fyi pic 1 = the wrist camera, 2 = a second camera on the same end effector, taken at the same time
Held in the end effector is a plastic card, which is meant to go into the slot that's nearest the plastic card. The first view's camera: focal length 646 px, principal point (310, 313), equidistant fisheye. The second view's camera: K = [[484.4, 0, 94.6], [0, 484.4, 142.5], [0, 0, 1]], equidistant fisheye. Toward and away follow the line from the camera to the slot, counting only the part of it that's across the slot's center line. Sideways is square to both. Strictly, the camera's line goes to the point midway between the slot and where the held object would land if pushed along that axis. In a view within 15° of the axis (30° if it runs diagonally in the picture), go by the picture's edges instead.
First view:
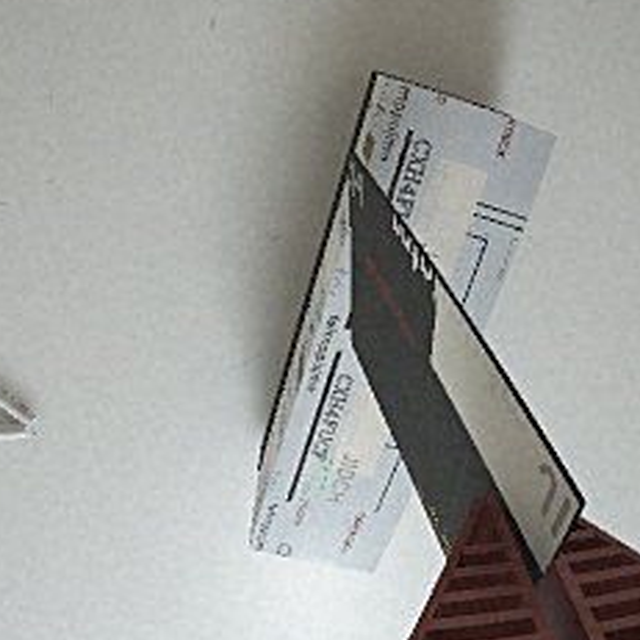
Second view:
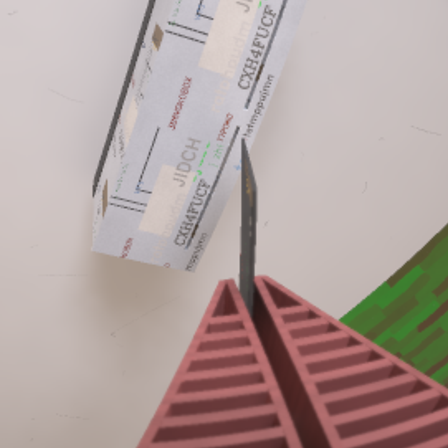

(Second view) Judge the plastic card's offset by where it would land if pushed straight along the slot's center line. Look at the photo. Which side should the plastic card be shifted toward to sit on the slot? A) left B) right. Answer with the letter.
A

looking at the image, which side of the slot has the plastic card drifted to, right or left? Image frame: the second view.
right

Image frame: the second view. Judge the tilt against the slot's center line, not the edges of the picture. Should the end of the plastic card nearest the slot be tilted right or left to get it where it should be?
left

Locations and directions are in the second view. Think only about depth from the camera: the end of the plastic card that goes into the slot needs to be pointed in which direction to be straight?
Toward the camera

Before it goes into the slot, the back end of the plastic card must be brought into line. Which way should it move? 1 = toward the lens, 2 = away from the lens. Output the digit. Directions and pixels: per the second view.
2

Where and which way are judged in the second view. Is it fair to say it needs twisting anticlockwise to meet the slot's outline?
No

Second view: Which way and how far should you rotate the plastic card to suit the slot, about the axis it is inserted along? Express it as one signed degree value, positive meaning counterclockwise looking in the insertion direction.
-20°
